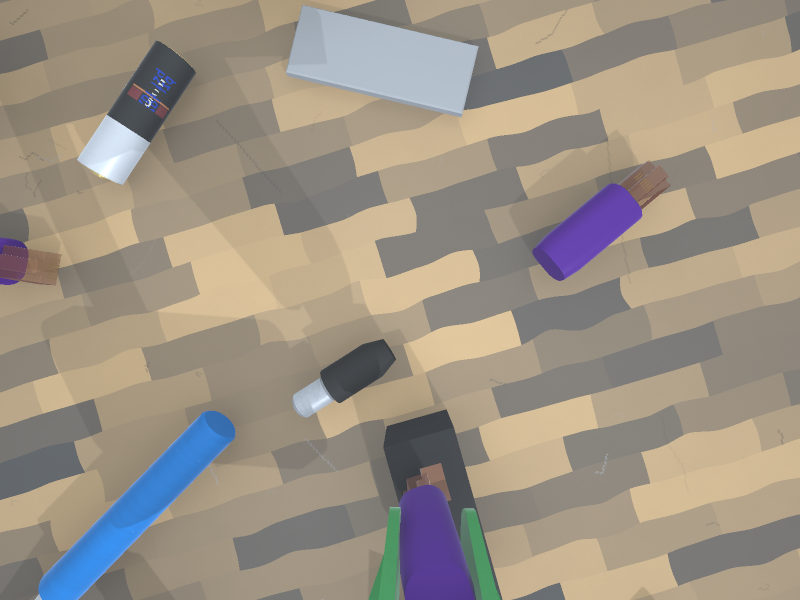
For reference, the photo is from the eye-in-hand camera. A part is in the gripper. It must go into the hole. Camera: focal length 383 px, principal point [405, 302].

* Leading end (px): [421, 493]
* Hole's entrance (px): [435, 484]
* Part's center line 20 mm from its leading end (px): [427, 525]
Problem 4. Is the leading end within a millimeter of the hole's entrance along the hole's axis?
Yes
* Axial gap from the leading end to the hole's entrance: 0.6 mm
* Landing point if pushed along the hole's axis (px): [421, 492]
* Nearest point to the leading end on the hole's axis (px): [435, 485]
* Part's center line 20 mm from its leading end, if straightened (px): [425, 530]
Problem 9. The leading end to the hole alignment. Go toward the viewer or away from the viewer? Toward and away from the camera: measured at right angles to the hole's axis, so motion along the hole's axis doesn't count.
Toward
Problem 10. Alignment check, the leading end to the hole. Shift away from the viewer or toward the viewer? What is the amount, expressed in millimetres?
2.0 mm toward
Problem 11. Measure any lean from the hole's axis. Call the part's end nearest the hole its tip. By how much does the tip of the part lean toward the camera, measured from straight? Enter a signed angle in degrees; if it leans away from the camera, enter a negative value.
-3°
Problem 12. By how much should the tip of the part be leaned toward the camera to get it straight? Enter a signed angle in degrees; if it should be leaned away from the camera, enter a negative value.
3°
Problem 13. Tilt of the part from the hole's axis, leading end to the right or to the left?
Left
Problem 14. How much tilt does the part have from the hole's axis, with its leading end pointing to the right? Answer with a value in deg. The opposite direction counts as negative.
-2
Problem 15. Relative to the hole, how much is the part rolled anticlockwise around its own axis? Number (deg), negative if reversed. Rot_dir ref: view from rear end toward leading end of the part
2
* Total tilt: 4°
